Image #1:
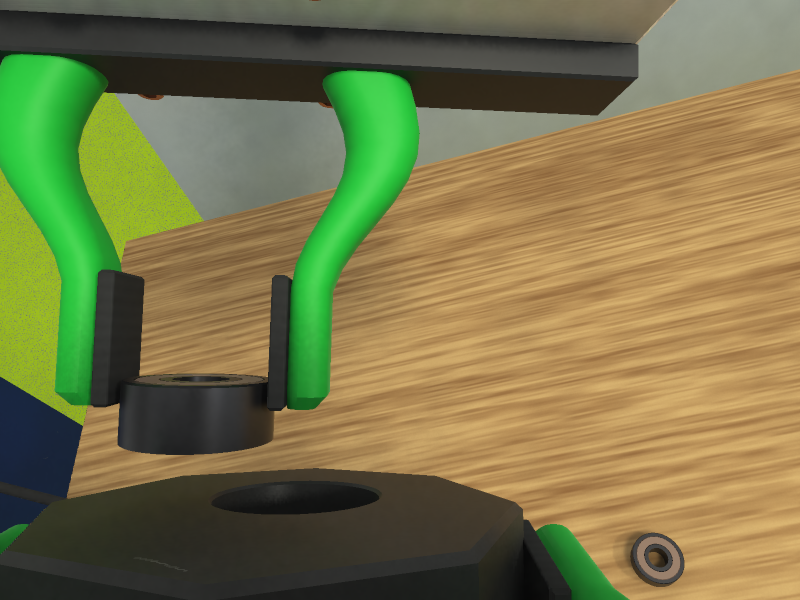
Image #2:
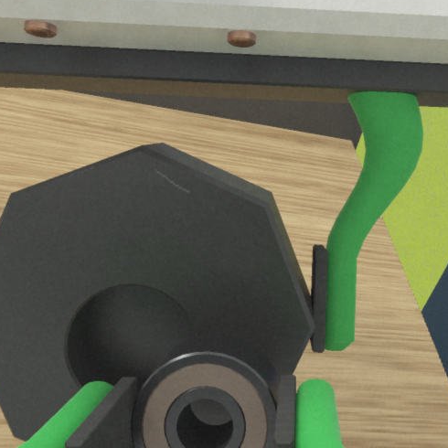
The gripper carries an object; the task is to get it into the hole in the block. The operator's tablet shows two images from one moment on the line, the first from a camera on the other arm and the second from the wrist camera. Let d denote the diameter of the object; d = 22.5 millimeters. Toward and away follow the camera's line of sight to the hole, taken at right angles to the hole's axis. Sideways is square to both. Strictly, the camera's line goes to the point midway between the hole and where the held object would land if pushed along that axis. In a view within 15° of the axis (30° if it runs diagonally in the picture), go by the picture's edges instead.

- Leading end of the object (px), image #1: [198, 438]
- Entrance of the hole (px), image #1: [297, 495]
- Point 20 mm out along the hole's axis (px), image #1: [301, 354]
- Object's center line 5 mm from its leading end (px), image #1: [200, 405]
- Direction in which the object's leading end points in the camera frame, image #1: [-0.03, 1.00, -0.06]
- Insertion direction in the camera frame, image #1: [0.00, 0.99, -0.15]
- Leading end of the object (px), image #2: [215, 399]
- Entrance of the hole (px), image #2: [131, 349]
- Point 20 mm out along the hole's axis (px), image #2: [87, 411]
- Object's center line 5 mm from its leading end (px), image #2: [209, 413]
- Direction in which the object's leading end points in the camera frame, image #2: [-0.01, 0.00, 1.00]
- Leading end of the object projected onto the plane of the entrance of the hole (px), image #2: [221, 378]
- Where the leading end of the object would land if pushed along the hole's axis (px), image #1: [196, 488]
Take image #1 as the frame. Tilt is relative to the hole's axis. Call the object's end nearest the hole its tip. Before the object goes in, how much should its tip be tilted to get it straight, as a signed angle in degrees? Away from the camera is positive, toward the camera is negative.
-6°
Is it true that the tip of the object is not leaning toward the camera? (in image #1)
Yes
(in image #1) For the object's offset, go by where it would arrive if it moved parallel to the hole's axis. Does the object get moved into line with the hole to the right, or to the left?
right
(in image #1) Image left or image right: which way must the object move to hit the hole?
Image right
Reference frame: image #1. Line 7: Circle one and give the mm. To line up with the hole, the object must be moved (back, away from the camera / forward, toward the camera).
Forward, toward the camera, 8.9 mm
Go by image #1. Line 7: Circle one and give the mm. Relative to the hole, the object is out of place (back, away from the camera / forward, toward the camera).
Back, away from the camera, 8.9 mm
